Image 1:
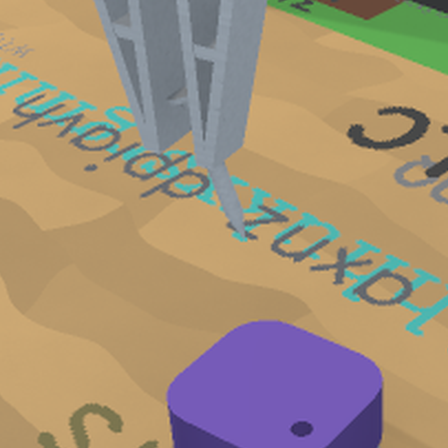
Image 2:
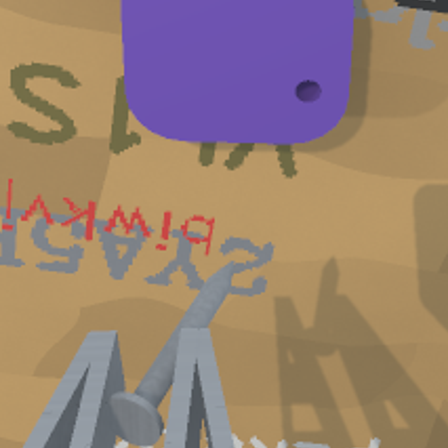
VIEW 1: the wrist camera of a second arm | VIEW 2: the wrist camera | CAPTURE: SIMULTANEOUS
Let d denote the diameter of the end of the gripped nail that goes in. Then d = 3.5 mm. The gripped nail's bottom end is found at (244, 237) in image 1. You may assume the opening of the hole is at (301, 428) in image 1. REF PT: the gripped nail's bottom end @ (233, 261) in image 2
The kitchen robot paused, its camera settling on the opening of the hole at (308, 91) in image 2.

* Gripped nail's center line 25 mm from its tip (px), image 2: (150, 392)
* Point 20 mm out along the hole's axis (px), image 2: (308, 157)
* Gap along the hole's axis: 45 mm
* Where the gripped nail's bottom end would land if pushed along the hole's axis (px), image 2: (247, 93)
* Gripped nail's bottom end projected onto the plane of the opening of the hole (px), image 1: (258, 411)
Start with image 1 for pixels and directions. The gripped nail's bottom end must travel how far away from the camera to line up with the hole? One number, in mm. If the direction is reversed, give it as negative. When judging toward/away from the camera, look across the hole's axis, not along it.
-6
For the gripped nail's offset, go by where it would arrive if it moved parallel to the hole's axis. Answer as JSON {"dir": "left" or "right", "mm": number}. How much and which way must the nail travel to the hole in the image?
{"dir": "right", "mm": 9}
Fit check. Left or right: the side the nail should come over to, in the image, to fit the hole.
Right
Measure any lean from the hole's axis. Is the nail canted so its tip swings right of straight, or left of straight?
Right
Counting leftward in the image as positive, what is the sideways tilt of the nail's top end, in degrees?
16°
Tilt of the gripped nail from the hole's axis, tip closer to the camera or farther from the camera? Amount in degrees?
Closer, 13 deg
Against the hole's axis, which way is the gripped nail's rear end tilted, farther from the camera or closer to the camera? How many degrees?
Farther, 13 deg
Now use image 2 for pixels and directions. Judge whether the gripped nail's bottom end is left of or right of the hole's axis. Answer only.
Left
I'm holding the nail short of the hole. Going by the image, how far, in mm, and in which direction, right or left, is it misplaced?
11 mm, left
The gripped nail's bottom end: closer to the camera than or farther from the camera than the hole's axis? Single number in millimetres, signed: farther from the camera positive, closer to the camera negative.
1
